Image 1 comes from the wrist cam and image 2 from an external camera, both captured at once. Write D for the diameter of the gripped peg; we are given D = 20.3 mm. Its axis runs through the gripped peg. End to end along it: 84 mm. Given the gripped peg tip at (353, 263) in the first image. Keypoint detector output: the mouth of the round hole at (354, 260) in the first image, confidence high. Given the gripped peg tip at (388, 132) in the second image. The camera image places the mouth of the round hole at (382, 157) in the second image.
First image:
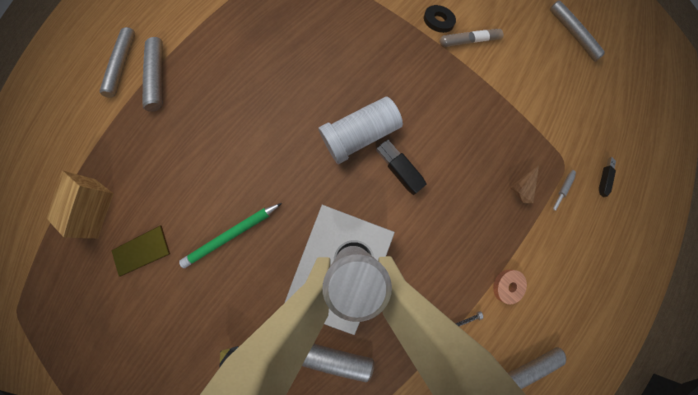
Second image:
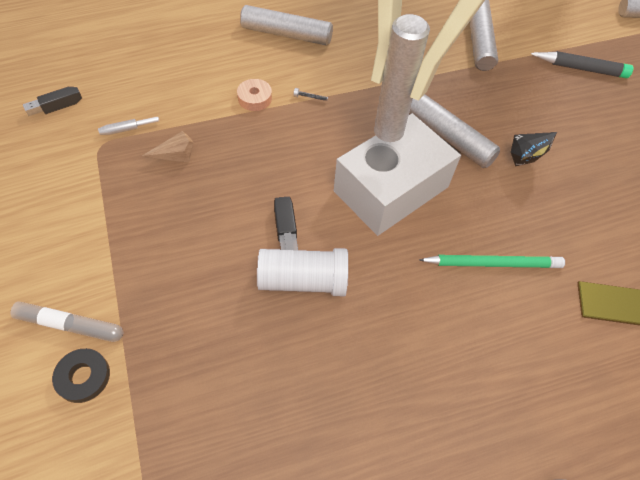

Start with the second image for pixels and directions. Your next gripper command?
It's lined up and straight, so guide it straight in.
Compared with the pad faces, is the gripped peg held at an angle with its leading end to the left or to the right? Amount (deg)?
0°
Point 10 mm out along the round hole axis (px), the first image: (354, 261)
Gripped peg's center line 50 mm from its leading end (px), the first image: (354, 275)
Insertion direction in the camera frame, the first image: [0.00, 0.13, 0.99]
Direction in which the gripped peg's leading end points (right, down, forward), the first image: [0.00, 0.13, 0.99]
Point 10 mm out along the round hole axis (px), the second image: (384, 147)
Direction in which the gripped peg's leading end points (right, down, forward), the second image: [-0.04, 0.52, 0.85]
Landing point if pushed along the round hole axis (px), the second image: (383, 158)
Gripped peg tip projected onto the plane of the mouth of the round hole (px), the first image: (352, 260)
